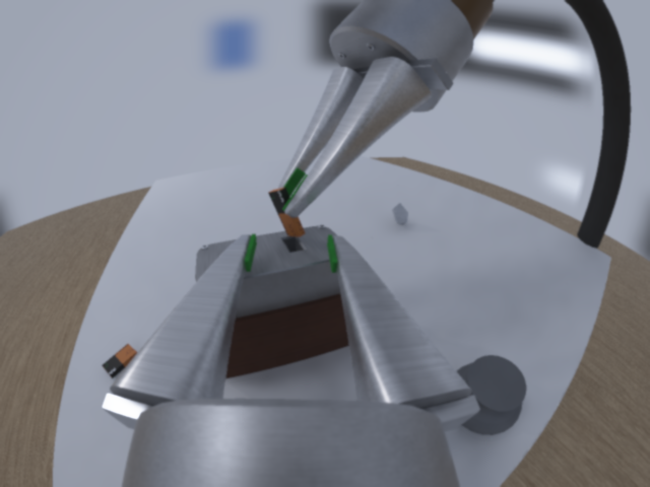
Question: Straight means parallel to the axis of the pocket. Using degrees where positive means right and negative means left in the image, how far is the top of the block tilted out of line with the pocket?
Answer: -20°
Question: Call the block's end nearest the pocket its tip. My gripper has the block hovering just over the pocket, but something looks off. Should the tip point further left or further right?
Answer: Further left.
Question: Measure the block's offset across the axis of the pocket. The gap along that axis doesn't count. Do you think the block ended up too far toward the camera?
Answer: No
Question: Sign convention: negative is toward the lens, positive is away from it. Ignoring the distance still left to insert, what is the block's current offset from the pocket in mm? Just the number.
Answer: 5.1
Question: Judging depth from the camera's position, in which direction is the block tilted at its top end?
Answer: Away from the camera's position
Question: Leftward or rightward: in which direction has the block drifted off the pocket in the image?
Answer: Rightward
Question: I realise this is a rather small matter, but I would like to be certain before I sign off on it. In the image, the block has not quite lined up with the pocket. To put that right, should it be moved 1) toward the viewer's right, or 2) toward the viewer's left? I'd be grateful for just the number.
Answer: 2
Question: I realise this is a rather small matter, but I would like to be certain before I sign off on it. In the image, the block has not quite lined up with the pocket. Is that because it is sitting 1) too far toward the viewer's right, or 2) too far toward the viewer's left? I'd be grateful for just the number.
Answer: 1
